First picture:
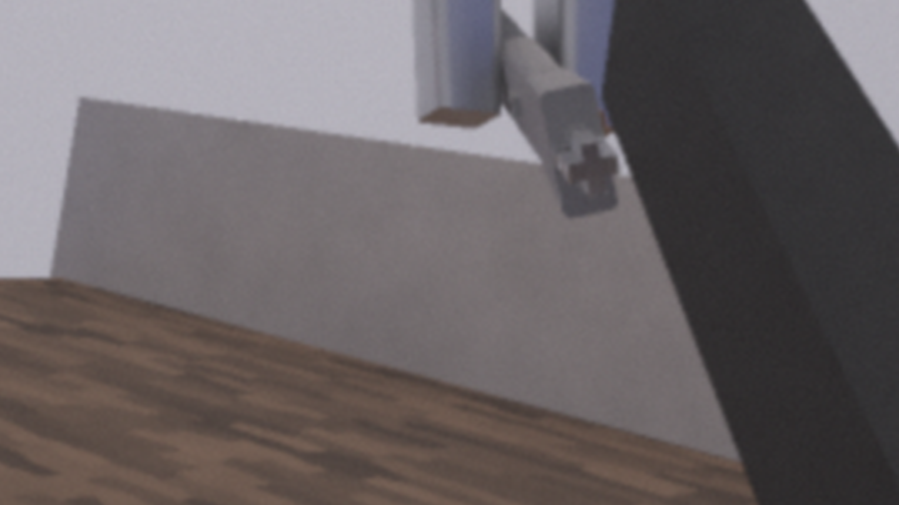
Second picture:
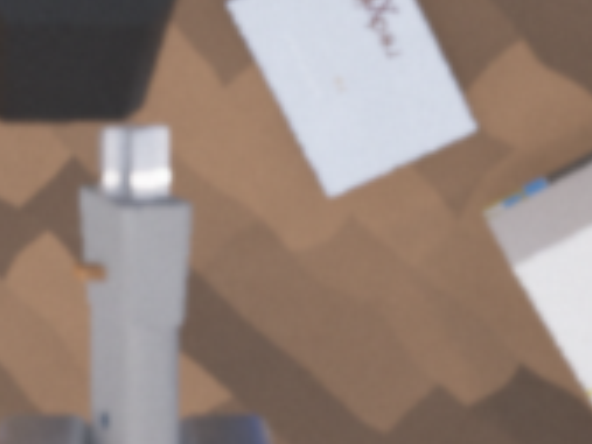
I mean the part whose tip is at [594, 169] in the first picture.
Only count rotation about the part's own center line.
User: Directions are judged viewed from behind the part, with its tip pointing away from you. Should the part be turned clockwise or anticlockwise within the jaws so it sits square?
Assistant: anticlockwise
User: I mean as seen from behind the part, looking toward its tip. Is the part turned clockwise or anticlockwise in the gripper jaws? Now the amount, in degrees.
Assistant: 18° clockwise
